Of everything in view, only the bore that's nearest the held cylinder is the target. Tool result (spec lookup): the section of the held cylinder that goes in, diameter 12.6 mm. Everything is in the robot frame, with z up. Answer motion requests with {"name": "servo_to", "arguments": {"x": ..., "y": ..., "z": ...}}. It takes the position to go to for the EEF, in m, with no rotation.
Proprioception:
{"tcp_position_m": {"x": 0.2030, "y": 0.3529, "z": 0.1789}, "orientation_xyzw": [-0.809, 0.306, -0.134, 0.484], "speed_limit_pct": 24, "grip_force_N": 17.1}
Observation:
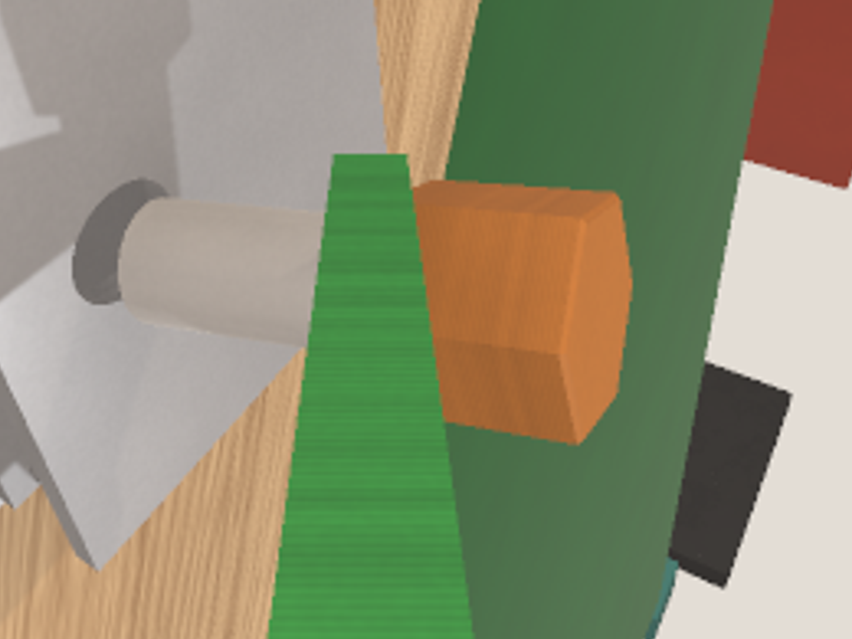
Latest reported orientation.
[-0.809, 0.306, -0.134, 0.484]
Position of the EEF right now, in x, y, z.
{"x": 0.2030, "y": 0.3529, "z": 0.1789}
